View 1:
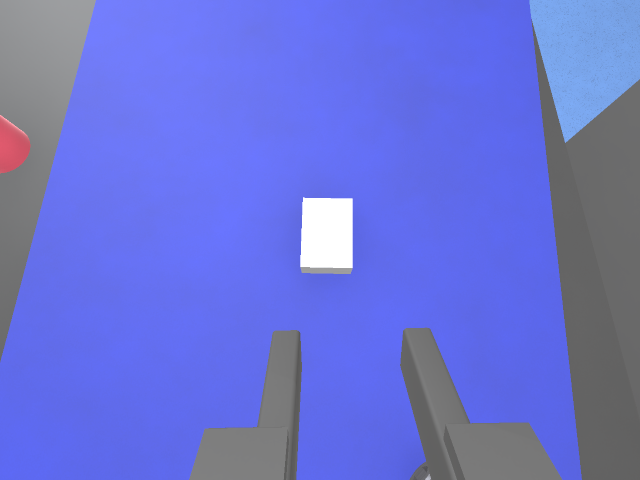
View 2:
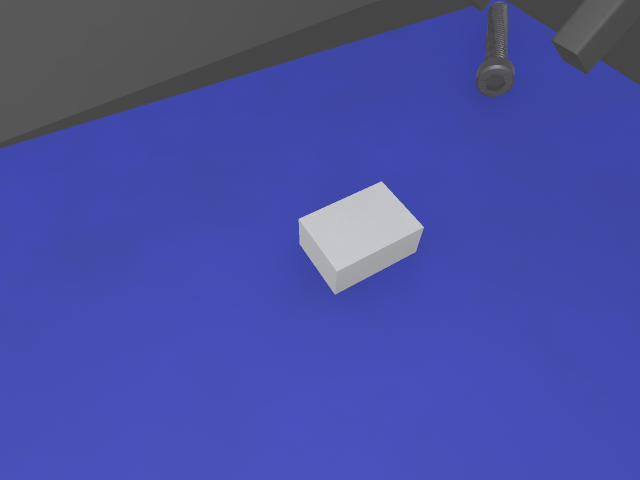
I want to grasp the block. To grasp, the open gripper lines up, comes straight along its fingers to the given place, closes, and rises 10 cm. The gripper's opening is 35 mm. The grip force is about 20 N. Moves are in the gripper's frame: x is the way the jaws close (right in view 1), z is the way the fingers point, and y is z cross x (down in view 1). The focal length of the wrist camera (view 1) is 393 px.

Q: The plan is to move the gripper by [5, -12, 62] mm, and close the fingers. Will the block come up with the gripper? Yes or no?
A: No

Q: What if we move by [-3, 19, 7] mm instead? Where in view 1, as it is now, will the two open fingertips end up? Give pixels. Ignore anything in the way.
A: [296, 377] and [387, 375]

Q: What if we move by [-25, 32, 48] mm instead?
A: [256, 338] and [327, 337]
